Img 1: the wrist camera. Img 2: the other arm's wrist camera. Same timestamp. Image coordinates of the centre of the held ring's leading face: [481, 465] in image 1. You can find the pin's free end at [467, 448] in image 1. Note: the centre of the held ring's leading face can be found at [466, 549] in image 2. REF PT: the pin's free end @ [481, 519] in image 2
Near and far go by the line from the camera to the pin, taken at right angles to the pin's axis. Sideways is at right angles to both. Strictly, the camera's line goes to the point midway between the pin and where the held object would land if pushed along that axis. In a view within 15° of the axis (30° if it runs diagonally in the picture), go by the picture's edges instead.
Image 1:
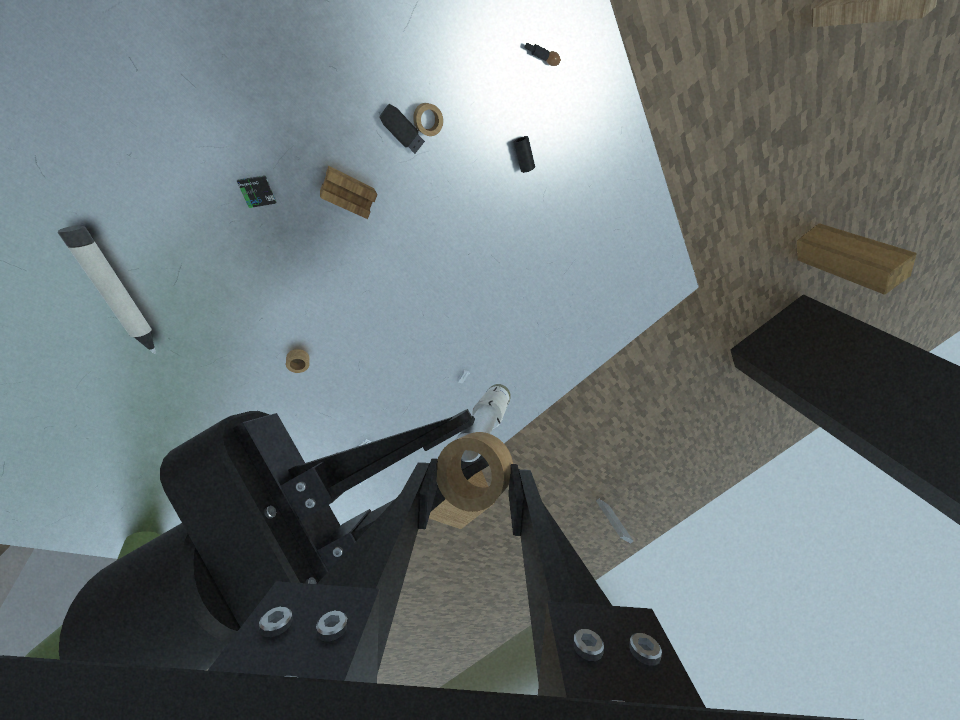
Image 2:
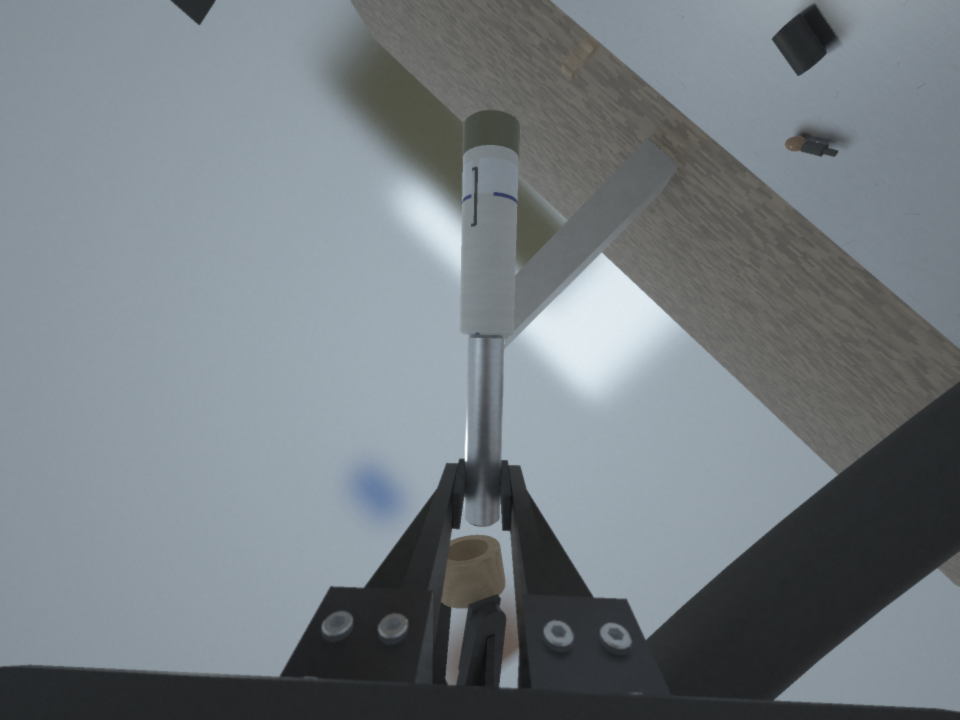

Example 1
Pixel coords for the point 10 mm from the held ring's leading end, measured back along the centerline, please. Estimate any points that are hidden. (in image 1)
[471, 472]
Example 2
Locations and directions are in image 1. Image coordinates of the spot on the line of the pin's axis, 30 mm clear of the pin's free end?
[450, 476]
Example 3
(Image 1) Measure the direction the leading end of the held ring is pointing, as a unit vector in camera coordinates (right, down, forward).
[0.32, 0.03, 0.95]
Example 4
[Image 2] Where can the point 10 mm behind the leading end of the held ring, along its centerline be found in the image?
[470, 577]
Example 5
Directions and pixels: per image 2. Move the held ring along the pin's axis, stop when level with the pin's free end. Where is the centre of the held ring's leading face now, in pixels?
[467, 510]
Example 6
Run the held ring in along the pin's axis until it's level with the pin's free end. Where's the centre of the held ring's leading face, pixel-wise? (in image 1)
[486, 452]
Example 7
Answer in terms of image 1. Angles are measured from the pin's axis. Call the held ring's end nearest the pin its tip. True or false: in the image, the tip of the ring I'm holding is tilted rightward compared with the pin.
True
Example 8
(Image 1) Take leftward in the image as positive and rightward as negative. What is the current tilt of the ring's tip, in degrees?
-12°
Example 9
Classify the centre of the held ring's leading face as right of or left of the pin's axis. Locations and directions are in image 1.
Right
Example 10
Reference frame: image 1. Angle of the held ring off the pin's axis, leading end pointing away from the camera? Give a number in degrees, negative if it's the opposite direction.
1
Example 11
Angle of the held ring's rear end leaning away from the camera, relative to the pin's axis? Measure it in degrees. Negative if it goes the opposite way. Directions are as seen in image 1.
-1
